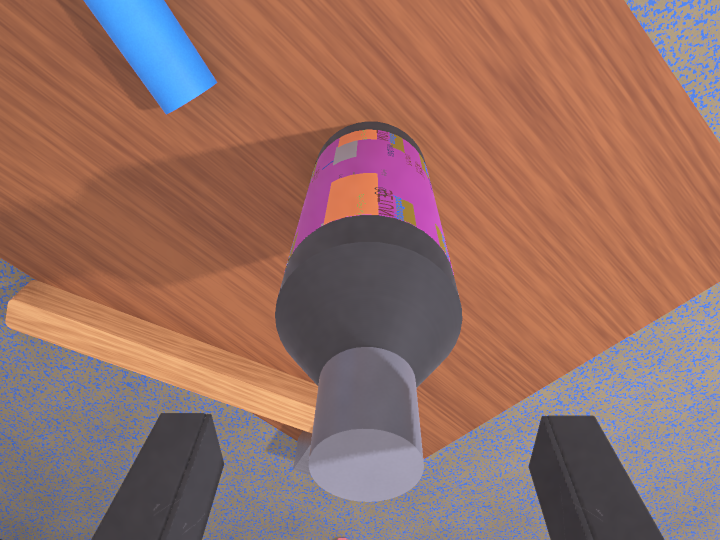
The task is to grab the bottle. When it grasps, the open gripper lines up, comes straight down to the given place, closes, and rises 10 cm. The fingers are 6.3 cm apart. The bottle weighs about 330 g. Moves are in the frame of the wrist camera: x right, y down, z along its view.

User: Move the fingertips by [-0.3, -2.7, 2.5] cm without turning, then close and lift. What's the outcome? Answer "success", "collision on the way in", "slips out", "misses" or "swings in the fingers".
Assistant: misses

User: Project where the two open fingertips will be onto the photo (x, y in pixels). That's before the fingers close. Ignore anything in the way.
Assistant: [235, 300] and [487, 299]

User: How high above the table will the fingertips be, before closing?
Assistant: 16.1 cm

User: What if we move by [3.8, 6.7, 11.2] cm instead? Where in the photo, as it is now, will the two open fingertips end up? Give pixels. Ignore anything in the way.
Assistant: [383, 506] and [532, 507]

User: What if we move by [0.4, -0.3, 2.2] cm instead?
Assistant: [261, 397] and [519, 399]

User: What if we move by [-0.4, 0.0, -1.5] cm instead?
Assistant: [170, 470] and [544, 473]

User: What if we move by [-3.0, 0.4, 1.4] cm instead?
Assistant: [105, 434] and [379, 436]

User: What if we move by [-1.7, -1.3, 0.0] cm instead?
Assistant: [133, 373] and [447, 374]

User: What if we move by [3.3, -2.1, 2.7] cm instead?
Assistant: [377, 321] and [626, 321]
